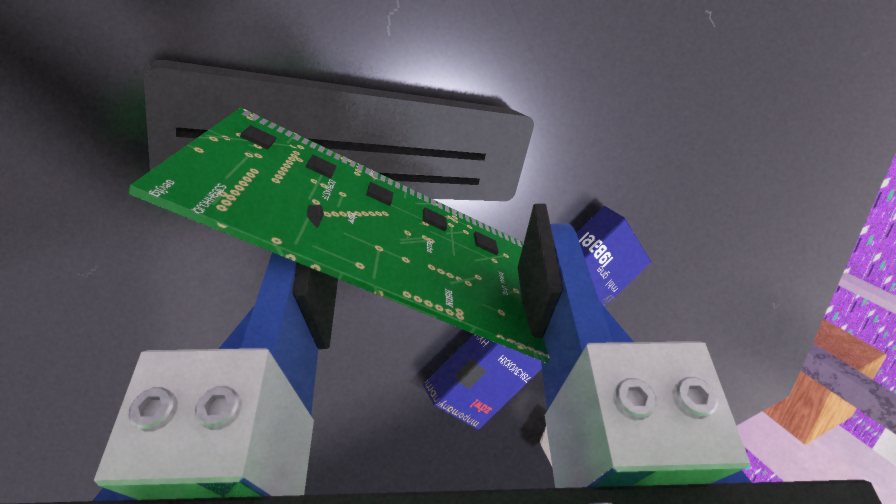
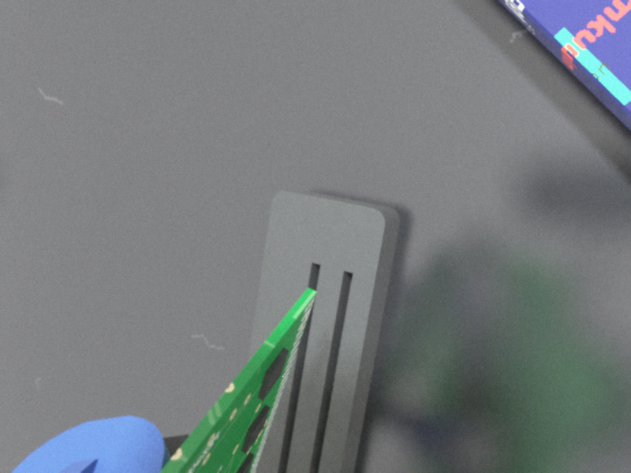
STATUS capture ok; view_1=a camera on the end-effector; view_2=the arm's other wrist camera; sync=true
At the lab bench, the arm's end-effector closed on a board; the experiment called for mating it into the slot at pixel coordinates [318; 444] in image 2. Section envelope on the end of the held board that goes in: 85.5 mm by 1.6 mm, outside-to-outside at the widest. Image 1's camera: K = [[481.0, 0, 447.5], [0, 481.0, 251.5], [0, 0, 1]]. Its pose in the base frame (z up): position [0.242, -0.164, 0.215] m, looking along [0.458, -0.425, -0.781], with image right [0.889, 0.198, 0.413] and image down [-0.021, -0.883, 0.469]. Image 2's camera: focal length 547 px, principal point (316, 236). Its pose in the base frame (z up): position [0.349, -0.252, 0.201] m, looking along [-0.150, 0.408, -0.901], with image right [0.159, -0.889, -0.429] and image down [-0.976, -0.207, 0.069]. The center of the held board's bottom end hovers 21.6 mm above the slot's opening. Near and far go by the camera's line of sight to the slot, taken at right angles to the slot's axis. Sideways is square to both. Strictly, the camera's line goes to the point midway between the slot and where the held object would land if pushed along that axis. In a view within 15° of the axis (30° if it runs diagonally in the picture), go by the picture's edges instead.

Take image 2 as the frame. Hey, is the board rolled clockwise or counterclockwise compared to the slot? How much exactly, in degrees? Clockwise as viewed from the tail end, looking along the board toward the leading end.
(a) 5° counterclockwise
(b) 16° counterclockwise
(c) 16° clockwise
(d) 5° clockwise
c
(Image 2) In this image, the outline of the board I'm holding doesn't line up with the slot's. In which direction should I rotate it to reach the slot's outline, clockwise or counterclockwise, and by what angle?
Counterclockwise, 16°.
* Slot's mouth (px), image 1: (349, 174)
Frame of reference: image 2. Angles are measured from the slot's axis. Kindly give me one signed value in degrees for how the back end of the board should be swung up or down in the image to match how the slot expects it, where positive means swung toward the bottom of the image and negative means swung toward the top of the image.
-15°
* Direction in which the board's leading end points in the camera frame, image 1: [-0.04, -0.50, 0.87]
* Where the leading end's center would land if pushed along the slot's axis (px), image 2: (307, 405)
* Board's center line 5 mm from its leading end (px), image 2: (249, 460)
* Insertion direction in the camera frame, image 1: [-0.41, -0.47, 0.78]
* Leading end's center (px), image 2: (261, 441)
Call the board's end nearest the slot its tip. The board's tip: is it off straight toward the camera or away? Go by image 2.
Toward, by 16°.
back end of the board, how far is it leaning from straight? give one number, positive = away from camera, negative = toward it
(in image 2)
+16°
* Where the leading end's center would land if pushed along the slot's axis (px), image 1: (380, 161)
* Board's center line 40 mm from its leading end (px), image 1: (398, 273)
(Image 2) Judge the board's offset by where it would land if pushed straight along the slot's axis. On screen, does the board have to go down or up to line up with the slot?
Down
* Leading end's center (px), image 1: (406, 189)
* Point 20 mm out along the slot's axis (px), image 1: (369, 202)
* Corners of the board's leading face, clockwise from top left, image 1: (249, 111), (540, 250), (537, 254), (247, 117)
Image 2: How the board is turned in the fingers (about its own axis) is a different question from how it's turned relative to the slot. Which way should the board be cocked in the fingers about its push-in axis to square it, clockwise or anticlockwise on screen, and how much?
anticlockwise, 28°
